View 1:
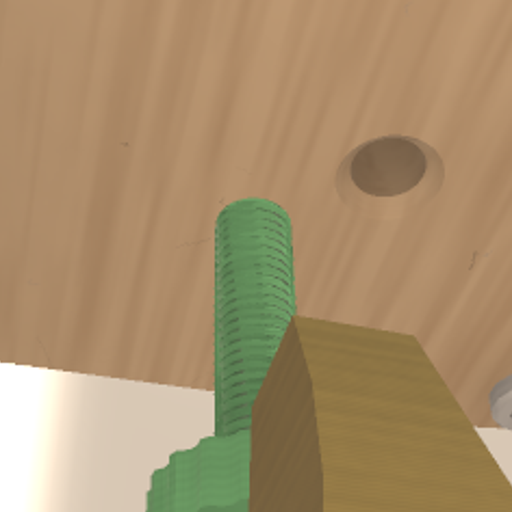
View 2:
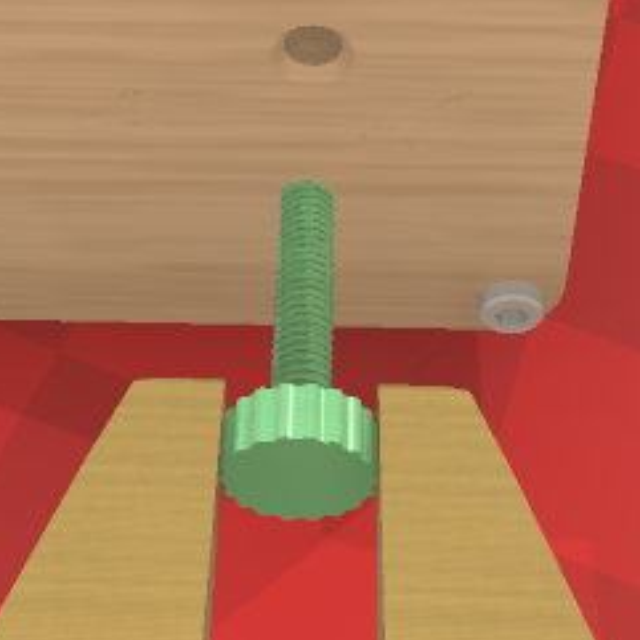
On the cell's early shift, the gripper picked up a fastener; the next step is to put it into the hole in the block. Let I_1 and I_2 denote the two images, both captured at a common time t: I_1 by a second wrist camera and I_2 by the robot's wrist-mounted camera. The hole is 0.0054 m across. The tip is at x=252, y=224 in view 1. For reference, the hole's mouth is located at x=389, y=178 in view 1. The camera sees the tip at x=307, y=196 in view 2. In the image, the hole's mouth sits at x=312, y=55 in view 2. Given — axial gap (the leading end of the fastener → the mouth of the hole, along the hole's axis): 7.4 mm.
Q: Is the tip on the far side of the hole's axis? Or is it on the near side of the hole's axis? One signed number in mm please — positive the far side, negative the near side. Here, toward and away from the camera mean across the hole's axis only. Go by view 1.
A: -3.8
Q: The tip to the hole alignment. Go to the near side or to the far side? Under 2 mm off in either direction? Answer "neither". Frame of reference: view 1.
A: Far side
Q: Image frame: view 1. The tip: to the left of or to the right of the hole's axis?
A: Left
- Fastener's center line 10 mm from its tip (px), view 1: x=256, y=341
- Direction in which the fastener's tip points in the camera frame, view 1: [-0.03, -0.79, 0.62]
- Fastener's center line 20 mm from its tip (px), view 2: x=300, y=415
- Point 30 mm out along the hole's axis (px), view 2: x=301, y=373
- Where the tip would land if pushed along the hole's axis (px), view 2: x=309, y=128
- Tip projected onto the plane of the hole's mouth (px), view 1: x=250, y=149
